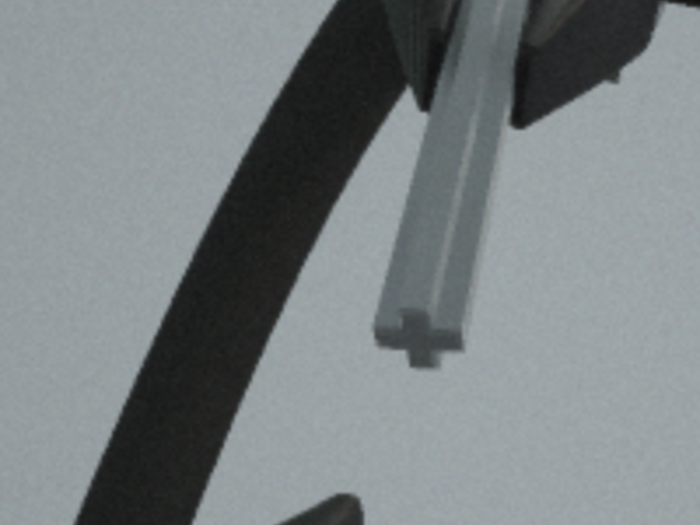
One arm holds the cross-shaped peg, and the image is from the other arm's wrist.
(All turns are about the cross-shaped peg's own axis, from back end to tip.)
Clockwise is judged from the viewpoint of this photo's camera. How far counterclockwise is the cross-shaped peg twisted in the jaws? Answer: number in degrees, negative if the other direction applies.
11
